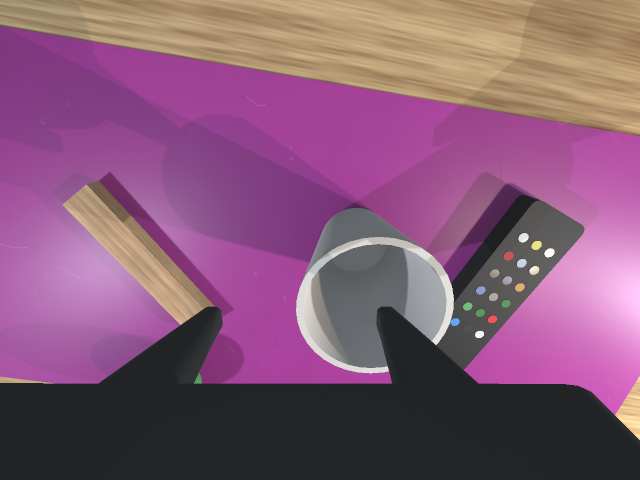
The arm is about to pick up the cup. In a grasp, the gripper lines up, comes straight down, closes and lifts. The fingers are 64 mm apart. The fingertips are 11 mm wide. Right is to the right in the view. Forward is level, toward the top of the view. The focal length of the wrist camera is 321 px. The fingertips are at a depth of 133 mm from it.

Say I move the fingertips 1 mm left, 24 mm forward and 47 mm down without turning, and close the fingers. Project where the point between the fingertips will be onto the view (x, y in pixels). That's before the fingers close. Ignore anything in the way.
[303, 227]

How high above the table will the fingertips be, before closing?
73 mm

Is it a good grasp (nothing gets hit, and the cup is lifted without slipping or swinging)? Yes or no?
No

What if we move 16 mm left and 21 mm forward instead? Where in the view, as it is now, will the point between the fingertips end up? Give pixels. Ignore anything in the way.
[257, 271]

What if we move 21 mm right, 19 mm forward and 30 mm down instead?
[346, 247]

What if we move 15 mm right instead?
[336, 317]
